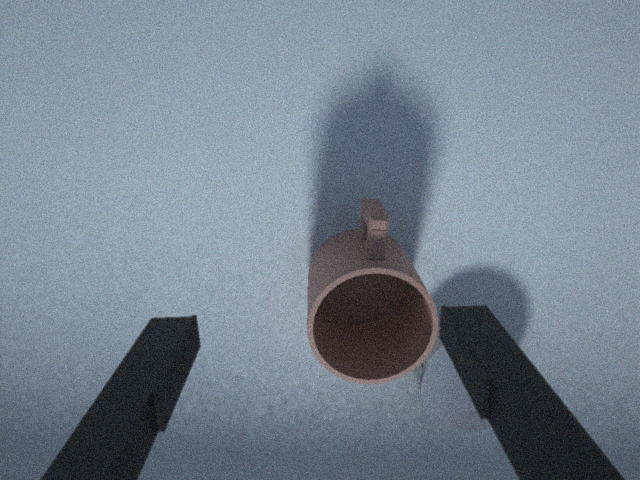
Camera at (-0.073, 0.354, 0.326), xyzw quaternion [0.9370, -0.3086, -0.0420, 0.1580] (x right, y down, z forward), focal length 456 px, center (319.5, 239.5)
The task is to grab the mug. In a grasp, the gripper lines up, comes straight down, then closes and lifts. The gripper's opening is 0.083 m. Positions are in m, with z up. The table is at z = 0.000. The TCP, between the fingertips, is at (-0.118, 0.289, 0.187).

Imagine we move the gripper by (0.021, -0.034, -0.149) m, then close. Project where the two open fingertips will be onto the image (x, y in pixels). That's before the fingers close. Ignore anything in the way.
(308, 235) and (433, 231)

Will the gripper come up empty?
No
